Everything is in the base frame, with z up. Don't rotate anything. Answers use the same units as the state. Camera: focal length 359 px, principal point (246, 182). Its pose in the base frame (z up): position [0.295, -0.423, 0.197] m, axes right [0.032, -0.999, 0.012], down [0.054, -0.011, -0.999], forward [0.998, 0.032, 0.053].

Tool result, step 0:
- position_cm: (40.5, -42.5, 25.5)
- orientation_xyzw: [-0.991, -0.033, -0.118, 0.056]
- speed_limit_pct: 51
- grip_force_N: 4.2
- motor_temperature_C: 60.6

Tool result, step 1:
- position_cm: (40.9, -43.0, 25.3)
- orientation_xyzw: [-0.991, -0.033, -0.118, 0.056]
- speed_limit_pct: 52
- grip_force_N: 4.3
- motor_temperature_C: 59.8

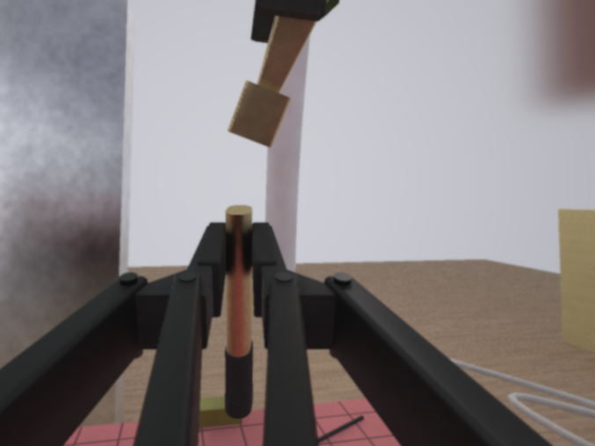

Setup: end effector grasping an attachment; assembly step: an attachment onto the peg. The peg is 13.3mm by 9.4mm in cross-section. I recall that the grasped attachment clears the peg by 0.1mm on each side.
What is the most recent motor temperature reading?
59.8 C
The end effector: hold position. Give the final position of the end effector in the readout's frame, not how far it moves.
(40.9, -43.0, 25.3)
